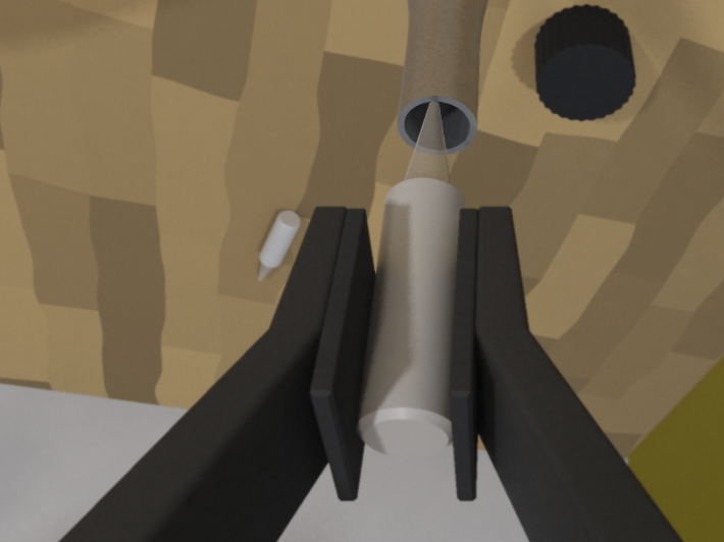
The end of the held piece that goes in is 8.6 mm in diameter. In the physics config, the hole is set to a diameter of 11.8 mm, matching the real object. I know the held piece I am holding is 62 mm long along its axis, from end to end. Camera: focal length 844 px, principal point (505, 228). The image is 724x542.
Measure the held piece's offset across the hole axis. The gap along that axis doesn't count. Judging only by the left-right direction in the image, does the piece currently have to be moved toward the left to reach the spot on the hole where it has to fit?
No
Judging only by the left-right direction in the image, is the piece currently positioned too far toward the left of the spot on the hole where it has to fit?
Yes
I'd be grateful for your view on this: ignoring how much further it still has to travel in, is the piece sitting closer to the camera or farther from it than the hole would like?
closer
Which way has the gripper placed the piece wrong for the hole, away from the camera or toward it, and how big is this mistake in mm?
Toward the camera, 6.0 mm.
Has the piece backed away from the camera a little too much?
No
